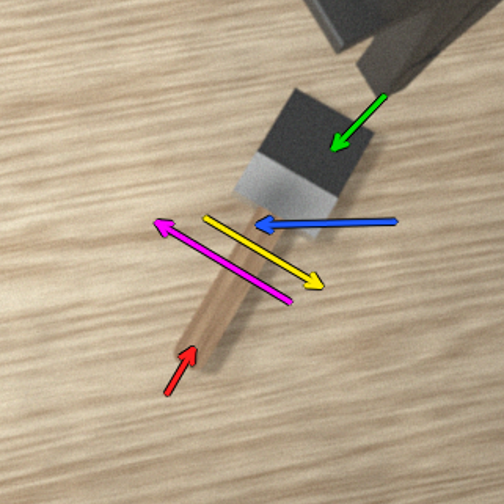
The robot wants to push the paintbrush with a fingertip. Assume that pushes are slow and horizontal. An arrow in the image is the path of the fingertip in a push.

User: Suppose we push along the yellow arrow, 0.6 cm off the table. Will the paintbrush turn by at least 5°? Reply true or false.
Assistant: true
